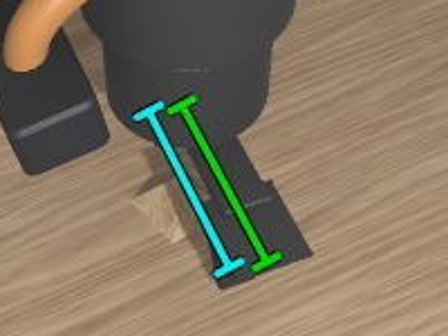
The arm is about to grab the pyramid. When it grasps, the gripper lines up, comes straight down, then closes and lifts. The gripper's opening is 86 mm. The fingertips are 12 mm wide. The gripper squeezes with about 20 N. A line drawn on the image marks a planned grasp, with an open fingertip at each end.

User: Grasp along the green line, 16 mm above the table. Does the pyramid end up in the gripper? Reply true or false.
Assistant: false
